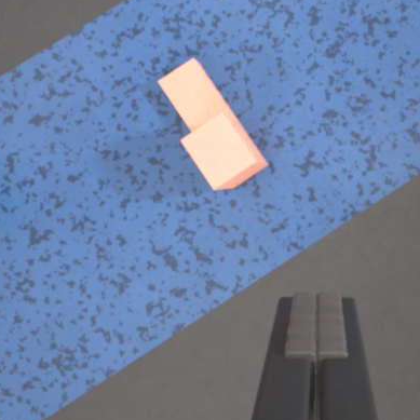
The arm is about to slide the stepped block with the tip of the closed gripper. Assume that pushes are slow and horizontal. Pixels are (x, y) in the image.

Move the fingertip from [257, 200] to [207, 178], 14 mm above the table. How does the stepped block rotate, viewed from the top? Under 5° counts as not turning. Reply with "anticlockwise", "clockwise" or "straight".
clockwise
